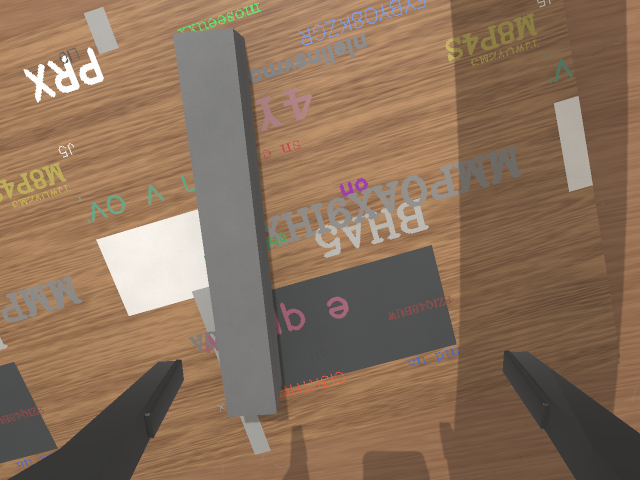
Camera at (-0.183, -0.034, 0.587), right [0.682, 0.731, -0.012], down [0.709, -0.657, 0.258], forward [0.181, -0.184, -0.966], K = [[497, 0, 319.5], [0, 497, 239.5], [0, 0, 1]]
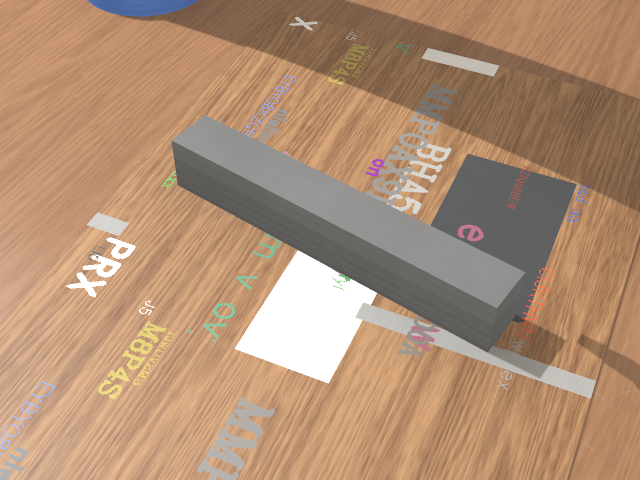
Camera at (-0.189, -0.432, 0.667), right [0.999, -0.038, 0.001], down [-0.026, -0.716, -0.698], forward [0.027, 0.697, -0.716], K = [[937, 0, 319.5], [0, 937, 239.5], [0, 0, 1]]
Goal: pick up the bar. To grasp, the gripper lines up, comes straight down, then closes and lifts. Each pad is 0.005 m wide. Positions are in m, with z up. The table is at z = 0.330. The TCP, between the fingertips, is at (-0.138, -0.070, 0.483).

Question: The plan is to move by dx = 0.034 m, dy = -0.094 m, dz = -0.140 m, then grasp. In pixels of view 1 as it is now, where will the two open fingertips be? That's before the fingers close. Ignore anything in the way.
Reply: (183, 384) and (317, 381)

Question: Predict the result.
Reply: It's held firmly, and lifts cleanly.
